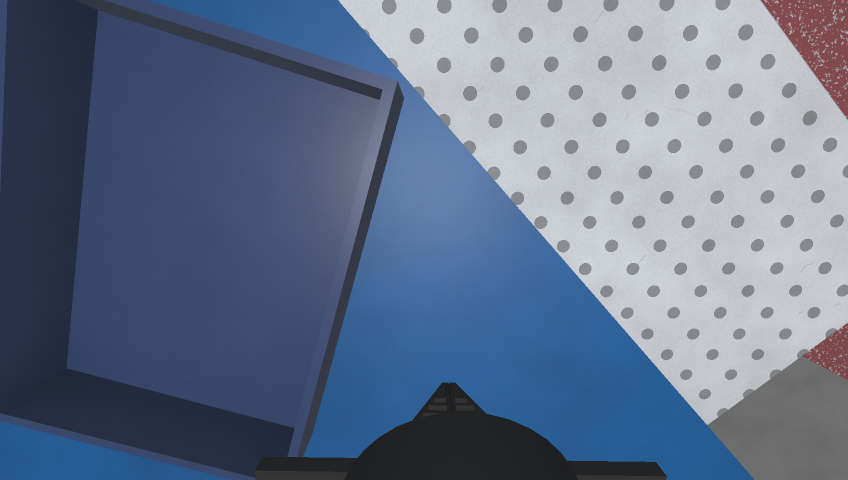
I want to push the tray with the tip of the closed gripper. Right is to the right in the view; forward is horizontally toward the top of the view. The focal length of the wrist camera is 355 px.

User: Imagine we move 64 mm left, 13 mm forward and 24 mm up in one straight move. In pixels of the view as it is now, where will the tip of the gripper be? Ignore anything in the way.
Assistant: (277, 400)

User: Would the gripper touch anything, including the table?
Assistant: No

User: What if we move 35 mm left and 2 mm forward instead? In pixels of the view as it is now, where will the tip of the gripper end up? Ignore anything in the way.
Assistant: (368, 387)

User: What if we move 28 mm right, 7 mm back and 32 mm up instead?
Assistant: (533, 466)
